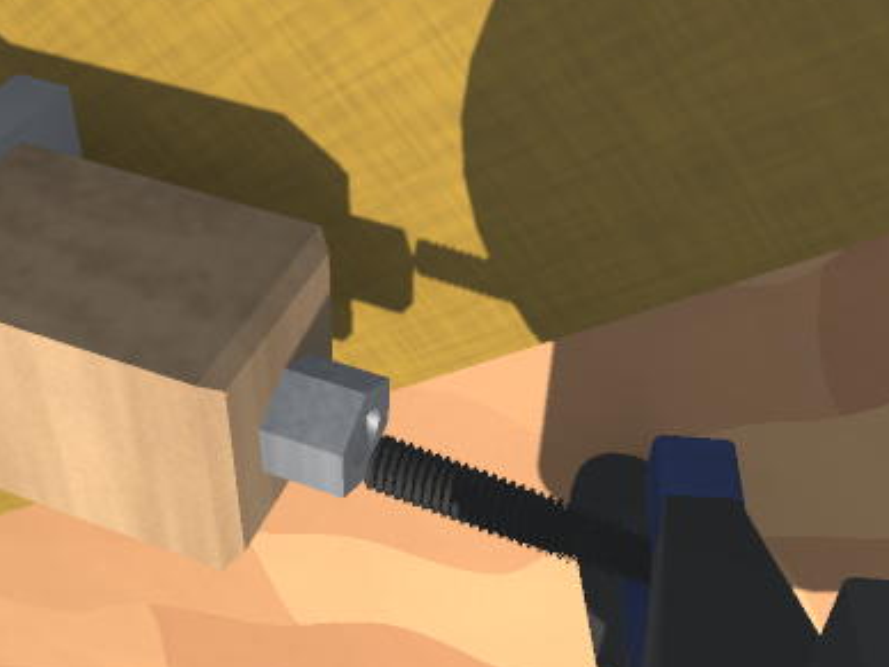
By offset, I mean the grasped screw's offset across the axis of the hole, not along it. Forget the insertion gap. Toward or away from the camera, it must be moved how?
Away from the camera

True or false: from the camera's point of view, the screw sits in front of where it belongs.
True

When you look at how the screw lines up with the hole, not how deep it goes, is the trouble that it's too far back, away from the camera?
No

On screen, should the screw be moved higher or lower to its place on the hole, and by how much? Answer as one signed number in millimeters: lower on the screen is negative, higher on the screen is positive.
+2.0 mm

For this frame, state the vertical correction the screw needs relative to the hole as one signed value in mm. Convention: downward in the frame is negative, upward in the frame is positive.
+2.0 mm

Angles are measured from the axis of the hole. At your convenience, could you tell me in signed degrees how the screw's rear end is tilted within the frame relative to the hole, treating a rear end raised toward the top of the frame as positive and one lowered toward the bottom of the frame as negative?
-2°
